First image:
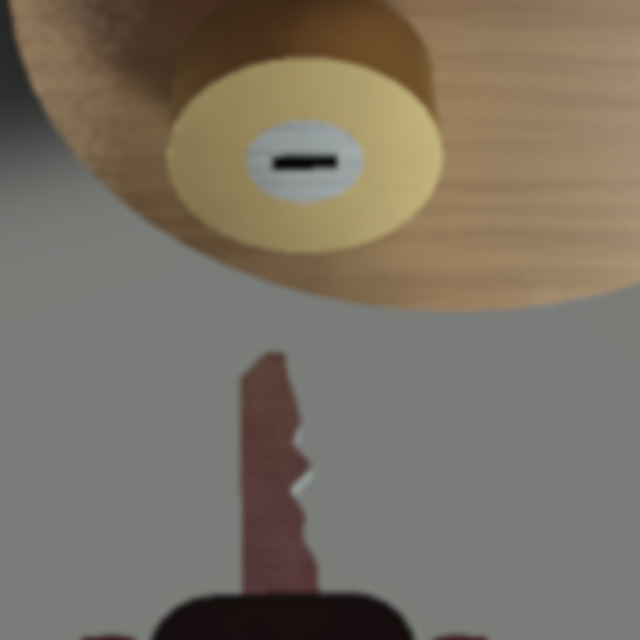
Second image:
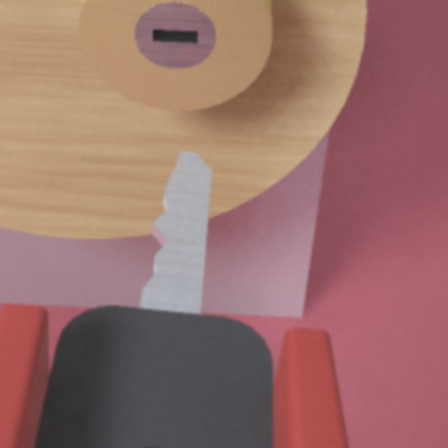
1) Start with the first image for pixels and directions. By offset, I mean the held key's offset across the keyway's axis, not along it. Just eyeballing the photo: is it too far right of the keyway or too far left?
It's too far left.

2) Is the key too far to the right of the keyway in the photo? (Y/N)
N

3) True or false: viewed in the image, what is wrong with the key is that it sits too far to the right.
False
